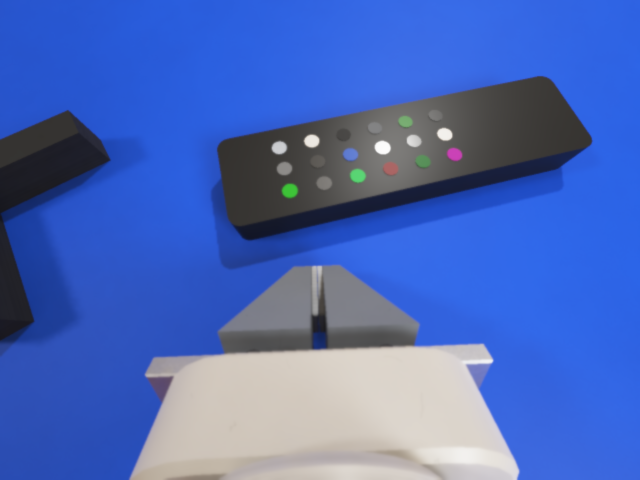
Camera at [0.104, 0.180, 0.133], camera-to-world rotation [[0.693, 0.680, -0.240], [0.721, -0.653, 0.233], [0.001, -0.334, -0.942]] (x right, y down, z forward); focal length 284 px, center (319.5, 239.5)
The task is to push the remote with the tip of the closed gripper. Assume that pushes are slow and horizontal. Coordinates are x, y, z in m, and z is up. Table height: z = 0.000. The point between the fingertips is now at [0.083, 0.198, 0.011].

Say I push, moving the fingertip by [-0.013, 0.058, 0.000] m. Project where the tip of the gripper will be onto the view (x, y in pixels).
[383, 175]

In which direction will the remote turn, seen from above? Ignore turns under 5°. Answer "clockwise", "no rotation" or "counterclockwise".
clockwise

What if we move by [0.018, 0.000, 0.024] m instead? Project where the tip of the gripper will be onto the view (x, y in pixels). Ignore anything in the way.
[354, 297]
